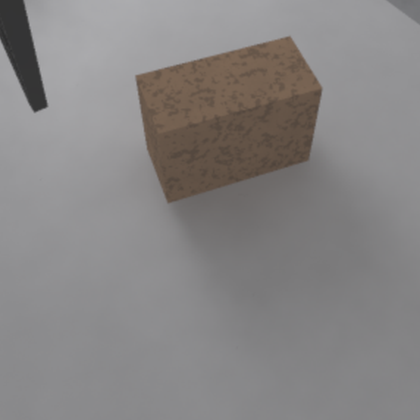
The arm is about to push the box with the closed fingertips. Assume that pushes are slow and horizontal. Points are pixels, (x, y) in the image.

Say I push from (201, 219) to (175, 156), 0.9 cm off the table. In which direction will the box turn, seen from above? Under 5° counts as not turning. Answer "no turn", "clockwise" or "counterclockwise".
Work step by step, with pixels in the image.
In the image, it goes mostly up.
The center of mass is at (228, 120). Projected to the push's height, it's at (227, 146).
The push's line passes left of the center of mass.
Pushing up, left of the center of mass, turns it clockwise.
Answer: clockwise
